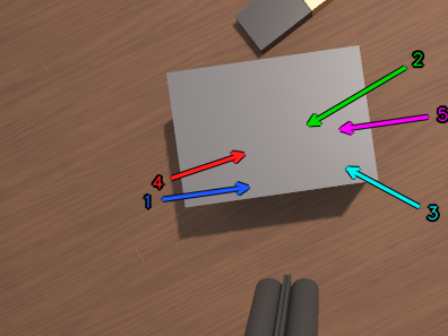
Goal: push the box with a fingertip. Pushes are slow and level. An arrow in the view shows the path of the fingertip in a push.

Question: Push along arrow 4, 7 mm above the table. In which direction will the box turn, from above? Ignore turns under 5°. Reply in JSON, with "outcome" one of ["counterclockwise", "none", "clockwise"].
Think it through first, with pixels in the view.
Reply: The push goes from [172, 177] to [242, 154].
In the view, it goes mostly right.
The center of mass is at [279, 133]. Projected to the push's height, it's at [284, 137].
The push's line passes through the center of mass.
Pushing right, through the center of mass, slides it with almost no turn.
Answer: {"outcome": "none"}
